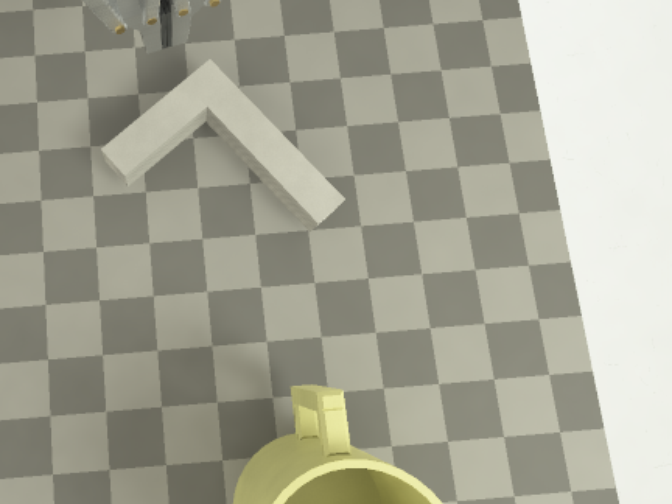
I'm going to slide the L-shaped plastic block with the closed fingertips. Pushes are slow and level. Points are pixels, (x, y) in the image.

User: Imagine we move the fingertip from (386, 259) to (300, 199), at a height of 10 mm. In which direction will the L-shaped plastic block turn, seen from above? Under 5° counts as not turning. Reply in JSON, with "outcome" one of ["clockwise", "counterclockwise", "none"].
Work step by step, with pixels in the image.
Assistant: In the image, it goes mostly left.
The center of mass is at (222, 141).
The push's line passes through the center of mass.
Pushing left, through the center of mass, slides it with almost no turn.
Answer: {"outcome": "none"}
